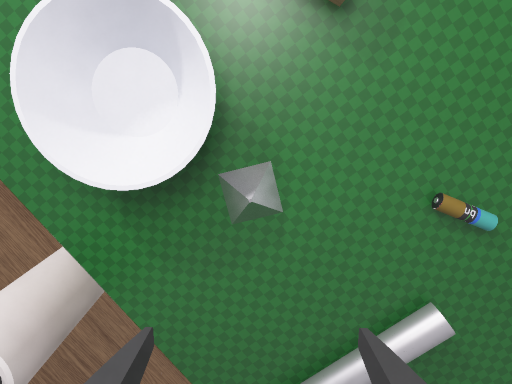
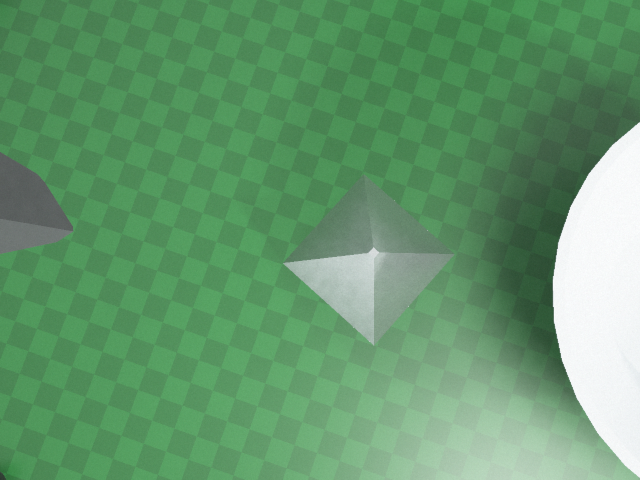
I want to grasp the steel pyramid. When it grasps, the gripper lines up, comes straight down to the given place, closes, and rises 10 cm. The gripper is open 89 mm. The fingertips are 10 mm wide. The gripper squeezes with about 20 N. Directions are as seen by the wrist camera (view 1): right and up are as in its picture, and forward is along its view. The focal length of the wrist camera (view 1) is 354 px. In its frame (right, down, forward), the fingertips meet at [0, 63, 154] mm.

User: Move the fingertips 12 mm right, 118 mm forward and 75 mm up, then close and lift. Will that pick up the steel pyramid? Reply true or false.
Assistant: false

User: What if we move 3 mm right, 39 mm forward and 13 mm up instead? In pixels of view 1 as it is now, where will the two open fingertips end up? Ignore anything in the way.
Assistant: [179, 283] and [342, 284]

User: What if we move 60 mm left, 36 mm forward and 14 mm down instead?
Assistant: [62, 333] and [227, 334]
